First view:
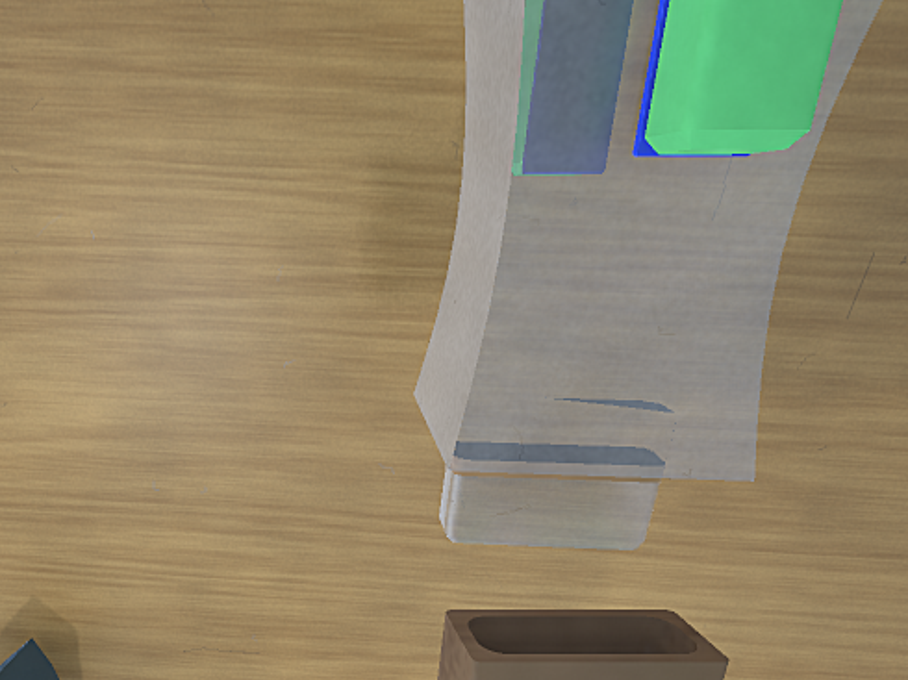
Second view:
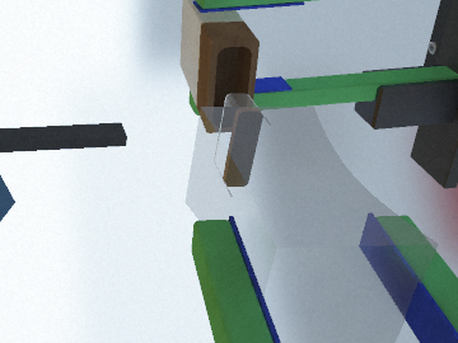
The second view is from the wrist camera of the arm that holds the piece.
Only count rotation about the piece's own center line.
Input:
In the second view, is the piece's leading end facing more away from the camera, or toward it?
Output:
Away
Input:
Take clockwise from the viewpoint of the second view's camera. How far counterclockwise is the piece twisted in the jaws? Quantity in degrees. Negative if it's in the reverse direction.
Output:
-3.6
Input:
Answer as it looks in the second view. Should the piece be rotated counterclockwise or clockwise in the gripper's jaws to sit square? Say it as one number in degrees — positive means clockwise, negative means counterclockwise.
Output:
-3.6
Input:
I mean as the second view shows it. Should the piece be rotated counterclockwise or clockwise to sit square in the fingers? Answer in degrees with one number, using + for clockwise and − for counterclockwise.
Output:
-3.6
